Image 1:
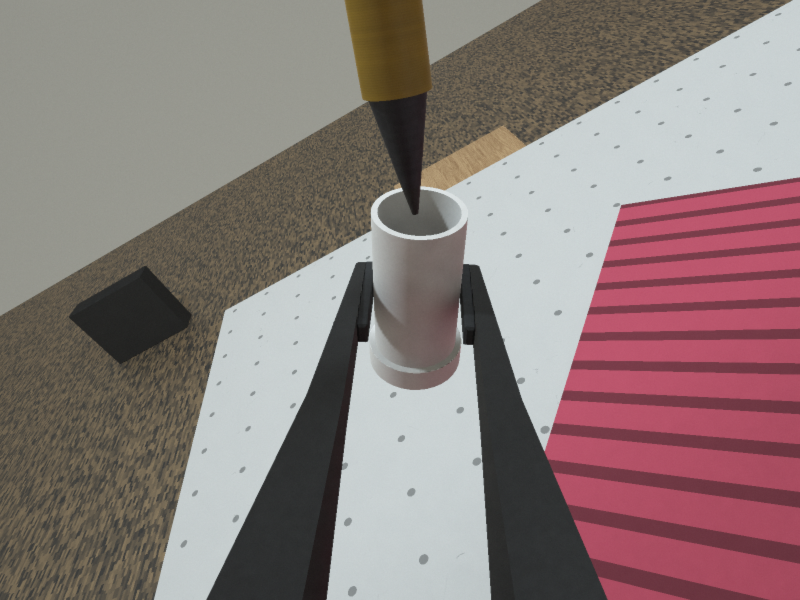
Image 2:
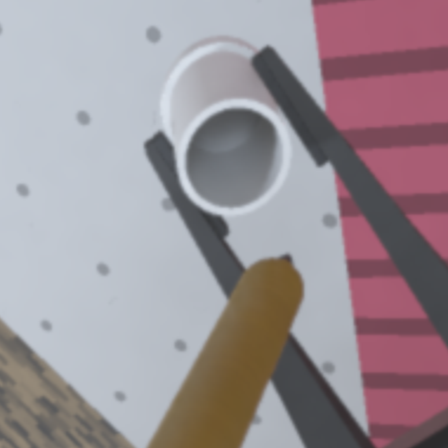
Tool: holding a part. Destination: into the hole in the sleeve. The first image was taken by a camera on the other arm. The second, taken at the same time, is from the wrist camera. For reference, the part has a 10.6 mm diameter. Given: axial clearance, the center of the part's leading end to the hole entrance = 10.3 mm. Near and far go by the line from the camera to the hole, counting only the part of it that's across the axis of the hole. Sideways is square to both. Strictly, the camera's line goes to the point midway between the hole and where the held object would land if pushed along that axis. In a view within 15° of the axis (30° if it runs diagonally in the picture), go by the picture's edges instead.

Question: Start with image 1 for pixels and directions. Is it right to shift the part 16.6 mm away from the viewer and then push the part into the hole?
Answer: No. Swing the part's tail end 10 deg to the right and 11 deg toward the viewer, pivoting on its leading end. Then make that move, and slide it straight in.
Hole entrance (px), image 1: (419, 211)
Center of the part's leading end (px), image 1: (415, 213)
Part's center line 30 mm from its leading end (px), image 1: (385, 13)
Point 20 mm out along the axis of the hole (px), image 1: (422, 115)
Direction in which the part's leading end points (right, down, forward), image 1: [0.15, 0.85, 0.50]
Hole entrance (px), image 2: (233, 158)
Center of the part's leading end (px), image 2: (288, 256)
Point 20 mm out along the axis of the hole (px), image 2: (243, 194)
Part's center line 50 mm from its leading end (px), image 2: (239, 355)
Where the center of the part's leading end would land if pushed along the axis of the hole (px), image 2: (281, 236)
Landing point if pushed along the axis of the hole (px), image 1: (413, 262)
